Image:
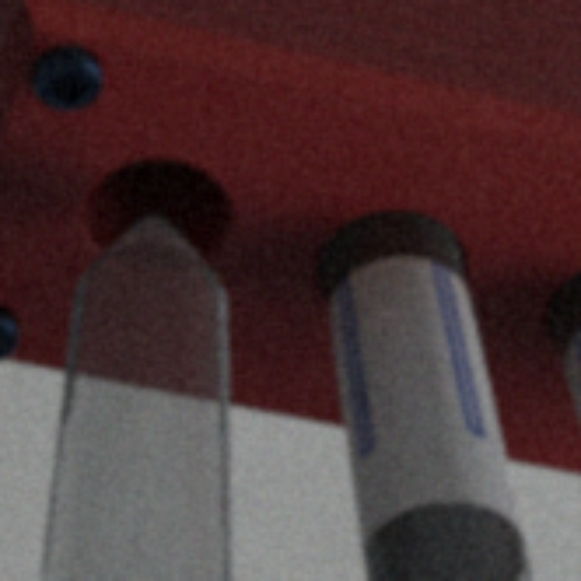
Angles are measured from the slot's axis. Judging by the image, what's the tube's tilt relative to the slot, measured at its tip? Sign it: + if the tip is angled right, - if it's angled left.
2°
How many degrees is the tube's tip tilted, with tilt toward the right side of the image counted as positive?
2°
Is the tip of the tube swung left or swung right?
It's swung right.
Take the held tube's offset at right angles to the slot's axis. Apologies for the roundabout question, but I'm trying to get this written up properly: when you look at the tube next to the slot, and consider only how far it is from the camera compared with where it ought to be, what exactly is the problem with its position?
It's too close to the camera
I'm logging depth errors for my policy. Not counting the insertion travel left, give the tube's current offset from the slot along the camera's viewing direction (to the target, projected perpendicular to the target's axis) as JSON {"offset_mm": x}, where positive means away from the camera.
{"offset_mm": -4}
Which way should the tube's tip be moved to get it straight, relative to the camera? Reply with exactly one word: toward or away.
toward
